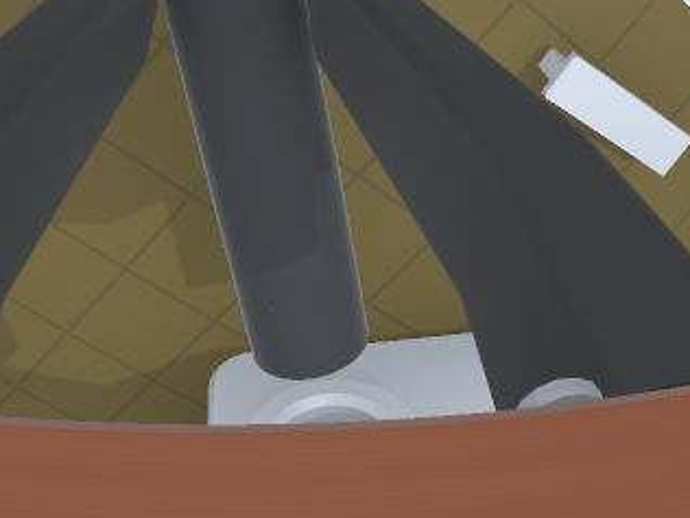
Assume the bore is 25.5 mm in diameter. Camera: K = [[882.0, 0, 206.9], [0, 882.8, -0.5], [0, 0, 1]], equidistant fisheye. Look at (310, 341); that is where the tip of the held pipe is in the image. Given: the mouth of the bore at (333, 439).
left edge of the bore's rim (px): (275, 440)
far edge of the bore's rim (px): (333, 399)
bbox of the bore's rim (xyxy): [275, 399, 391, 483]
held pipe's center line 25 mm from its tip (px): (288, 242)
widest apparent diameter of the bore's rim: 117 px
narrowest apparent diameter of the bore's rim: 84 px
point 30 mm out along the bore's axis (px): (334, 340)
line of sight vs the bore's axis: 42°
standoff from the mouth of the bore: 25.0 mm
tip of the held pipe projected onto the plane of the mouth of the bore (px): (311, 422)
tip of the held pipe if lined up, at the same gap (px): (334, 359)
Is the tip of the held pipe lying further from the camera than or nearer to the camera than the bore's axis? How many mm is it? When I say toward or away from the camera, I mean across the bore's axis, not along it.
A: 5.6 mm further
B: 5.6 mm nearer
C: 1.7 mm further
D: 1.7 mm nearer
A
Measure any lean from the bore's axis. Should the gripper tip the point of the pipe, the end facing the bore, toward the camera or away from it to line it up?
Away from it
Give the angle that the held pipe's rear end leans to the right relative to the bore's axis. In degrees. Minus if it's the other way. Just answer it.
-9
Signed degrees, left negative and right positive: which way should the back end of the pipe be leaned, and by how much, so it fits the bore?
+9°
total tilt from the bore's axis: 9°
